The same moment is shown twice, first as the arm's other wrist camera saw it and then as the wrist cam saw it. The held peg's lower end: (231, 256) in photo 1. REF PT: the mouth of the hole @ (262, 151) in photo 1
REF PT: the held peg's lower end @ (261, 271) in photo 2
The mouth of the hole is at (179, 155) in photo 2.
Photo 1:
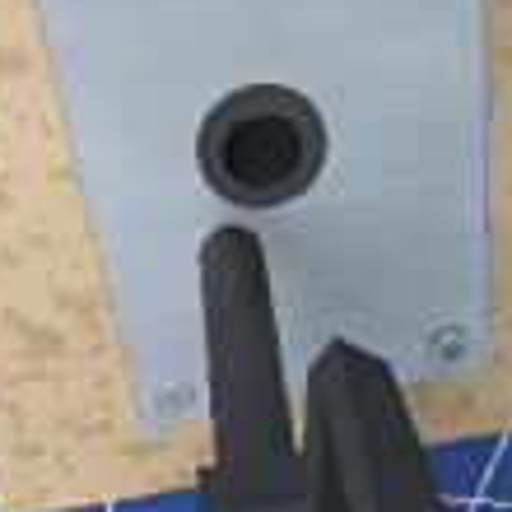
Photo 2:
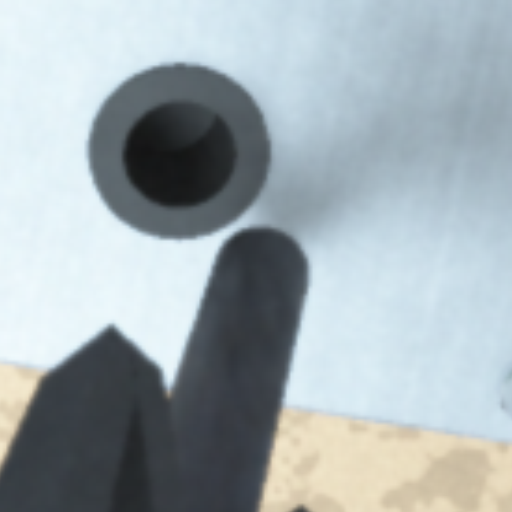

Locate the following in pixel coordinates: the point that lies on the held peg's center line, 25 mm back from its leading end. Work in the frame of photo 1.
(243, 358)
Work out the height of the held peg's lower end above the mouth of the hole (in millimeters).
9
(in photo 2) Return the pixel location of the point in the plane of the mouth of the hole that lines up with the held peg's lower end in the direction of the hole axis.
(248, 229)
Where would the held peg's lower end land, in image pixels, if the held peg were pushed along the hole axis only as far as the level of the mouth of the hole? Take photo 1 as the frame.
(223, 211)
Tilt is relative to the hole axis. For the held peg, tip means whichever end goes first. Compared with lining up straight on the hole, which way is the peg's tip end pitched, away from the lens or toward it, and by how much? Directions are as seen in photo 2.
Away from the lens, 5°
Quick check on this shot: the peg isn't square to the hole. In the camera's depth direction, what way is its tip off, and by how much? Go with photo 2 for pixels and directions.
Away from the camera, 5°
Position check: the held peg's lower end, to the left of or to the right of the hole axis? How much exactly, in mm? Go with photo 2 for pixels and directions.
3 mm right
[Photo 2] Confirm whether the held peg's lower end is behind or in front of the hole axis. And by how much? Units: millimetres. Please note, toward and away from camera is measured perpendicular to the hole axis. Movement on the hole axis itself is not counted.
8 mm behind
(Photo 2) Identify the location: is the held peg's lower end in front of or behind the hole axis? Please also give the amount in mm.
8 mm behind
